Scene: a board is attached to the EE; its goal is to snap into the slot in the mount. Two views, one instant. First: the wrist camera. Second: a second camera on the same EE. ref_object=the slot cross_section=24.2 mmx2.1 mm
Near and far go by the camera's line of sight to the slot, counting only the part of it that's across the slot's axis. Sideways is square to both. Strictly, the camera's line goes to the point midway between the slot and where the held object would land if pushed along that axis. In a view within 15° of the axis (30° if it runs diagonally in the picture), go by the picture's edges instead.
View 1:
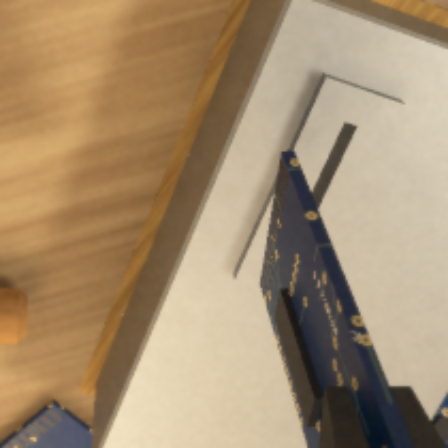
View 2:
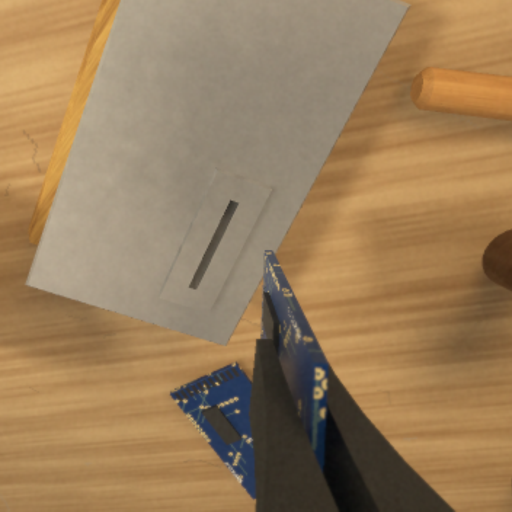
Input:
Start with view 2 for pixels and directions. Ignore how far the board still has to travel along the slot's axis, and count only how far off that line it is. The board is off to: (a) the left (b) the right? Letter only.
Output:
b

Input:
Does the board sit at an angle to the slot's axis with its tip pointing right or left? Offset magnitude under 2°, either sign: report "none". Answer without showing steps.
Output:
none

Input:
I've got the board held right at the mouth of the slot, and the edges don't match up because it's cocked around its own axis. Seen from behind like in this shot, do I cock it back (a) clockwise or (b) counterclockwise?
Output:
a

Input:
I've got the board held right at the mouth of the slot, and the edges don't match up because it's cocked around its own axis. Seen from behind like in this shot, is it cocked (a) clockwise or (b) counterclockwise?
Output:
b

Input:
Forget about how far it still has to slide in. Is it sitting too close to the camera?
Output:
No

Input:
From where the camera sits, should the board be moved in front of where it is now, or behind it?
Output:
in front

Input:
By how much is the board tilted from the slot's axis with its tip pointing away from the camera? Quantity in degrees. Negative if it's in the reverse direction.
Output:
19

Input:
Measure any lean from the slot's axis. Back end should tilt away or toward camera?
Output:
away
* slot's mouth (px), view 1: (317, 196)
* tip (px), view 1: (275, 220)
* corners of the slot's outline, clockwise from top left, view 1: (344, 121), (357, 126), (291, 266), (278, 262)
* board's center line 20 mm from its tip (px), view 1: (319, 351)
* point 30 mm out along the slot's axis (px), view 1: (374, 310)
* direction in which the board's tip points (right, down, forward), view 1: [-0.12, -0.62, 0.77]
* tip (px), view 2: (265, 308)
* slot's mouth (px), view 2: (212, 246)
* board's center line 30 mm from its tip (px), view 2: (288, 380)
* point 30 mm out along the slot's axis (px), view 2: (230, 339)
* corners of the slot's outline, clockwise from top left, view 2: (230, 200), (239, 203), (196, 289), (188, 287)
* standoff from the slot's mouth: 16 mm
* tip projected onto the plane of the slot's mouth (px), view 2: (252, 263)
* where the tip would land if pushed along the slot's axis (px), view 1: (256, 170)

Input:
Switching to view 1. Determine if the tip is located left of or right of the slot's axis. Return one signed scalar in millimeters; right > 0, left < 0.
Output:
-7

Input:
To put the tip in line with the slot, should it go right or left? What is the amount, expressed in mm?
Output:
right, 7 mm

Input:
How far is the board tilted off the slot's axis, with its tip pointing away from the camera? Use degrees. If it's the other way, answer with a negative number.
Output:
-19

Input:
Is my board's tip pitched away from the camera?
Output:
No.
